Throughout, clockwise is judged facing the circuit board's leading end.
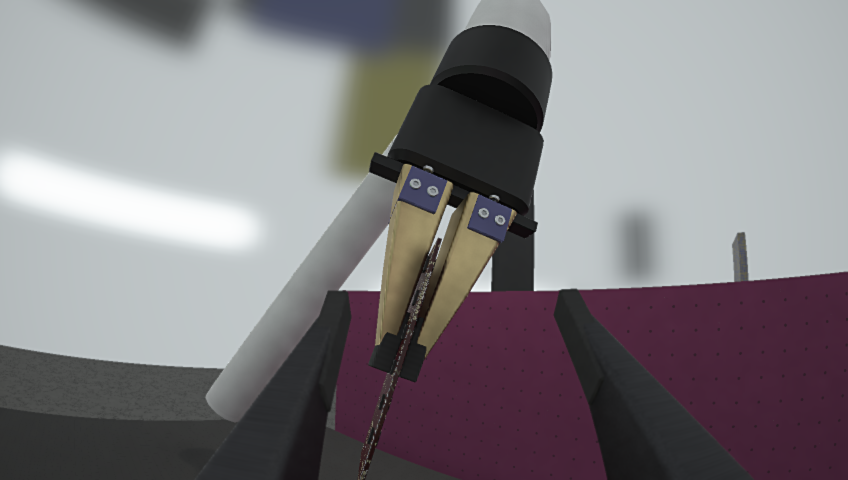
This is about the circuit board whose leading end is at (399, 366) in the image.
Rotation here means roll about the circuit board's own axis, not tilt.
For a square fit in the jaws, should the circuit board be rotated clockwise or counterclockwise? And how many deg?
2.3° clockwise
